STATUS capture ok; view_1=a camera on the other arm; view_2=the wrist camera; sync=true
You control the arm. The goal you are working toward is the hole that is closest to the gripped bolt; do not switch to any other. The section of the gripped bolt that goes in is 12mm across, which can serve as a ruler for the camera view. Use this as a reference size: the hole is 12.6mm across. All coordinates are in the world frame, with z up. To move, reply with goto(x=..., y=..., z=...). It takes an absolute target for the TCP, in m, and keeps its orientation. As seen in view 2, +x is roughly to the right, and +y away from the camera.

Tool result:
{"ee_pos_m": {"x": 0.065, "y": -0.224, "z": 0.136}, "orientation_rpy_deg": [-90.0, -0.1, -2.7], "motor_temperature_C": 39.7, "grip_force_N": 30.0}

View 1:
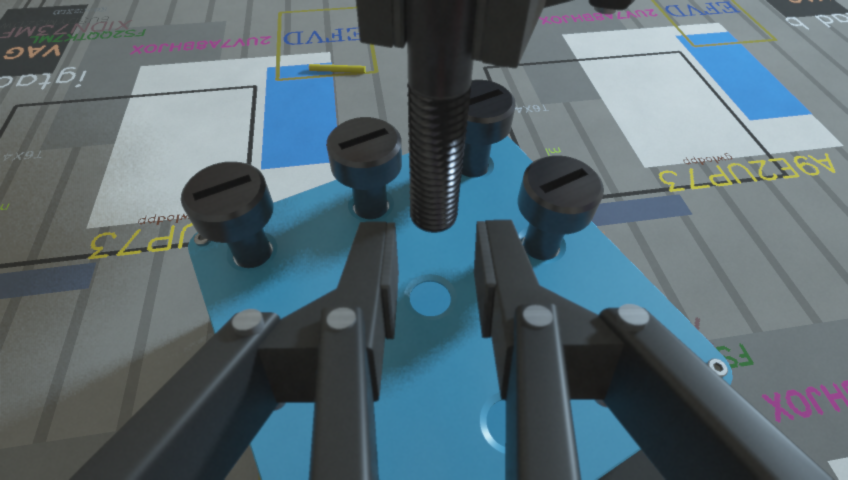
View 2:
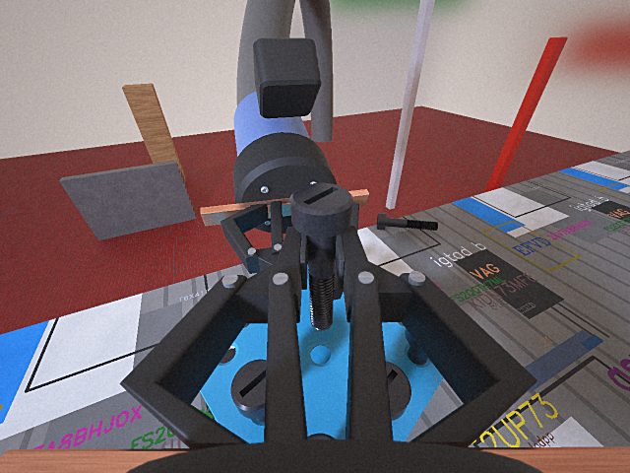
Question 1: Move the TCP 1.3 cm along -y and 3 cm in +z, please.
goto(x=0.065, y=-0.237, z=0.166)
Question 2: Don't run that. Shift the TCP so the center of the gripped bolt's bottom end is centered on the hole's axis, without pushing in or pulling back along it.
goto(x=0.064, y=-0.222, z=0.136)
